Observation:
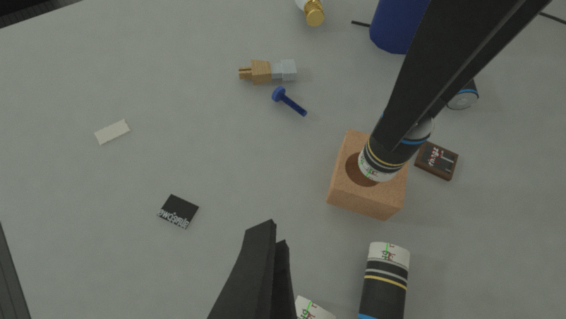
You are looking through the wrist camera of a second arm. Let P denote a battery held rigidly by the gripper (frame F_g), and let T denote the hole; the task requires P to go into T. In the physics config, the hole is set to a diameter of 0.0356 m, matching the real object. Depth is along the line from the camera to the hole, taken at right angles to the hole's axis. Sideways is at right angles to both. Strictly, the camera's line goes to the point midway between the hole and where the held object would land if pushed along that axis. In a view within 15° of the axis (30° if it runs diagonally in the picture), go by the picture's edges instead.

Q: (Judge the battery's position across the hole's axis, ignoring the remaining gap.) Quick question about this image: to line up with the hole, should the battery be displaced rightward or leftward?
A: It should be displaced leftward.
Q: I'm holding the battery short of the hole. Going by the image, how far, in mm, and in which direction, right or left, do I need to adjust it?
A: 7 mm, left
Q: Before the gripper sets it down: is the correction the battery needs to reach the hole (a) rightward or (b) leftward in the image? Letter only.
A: b
